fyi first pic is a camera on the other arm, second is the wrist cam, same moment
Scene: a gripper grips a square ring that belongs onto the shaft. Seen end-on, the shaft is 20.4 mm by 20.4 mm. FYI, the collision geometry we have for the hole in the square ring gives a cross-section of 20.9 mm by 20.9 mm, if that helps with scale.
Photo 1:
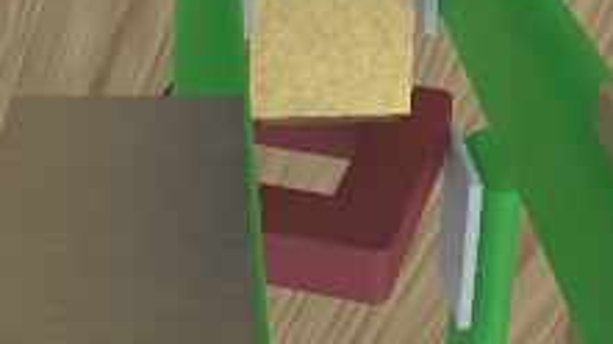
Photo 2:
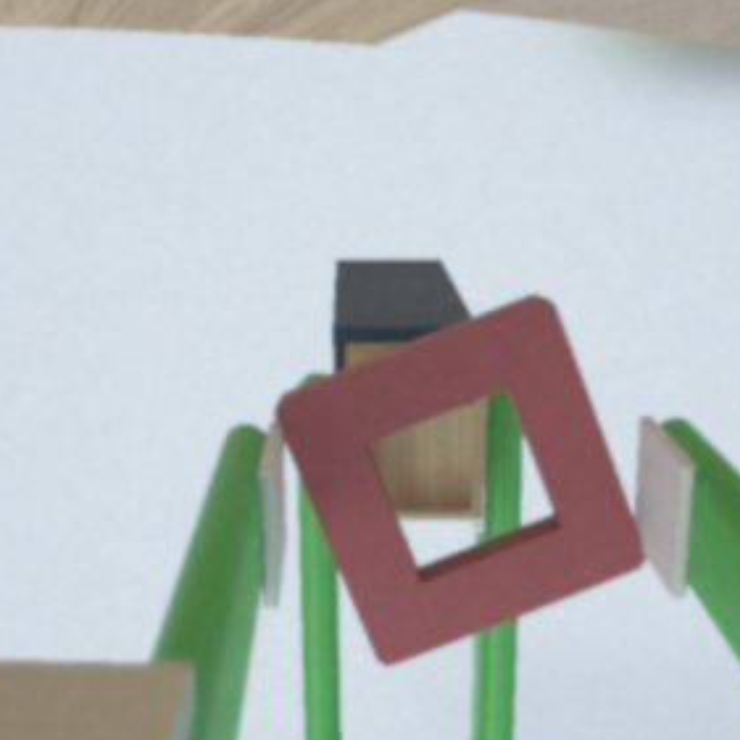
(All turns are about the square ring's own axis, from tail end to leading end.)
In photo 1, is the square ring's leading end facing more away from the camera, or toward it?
Toward

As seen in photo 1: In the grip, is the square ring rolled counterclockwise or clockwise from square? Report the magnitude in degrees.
21 deg clockwise
